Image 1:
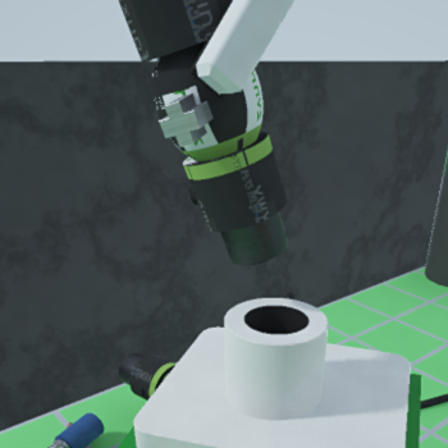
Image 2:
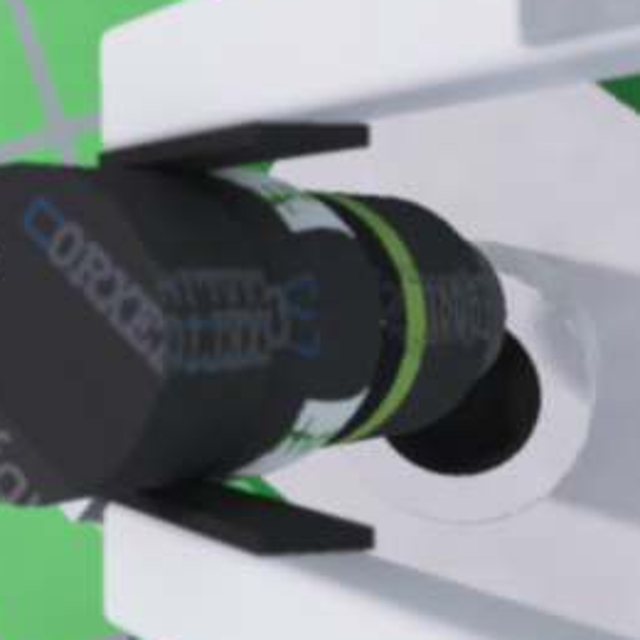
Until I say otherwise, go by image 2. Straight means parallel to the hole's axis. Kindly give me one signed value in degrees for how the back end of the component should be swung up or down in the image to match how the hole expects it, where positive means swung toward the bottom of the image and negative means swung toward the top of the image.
+5°
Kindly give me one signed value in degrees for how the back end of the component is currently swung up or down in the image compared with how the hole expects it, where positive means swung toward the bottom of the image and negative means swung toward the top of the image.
-5°
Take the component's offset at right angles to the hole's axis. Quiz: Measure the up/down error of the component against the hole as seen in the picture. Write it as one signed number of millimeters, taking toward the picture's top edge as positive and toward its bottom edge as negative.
+14 mm
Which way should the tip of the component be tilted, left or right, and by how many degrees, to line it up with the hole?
Left, 18 degrees
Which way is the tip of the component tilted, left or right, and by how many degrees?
Right, 18 degrees
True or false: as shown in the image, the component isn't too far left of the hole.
False
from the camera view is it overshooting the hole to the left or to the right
to the left
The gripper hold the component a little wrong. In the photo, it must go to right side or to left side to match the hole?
Right side
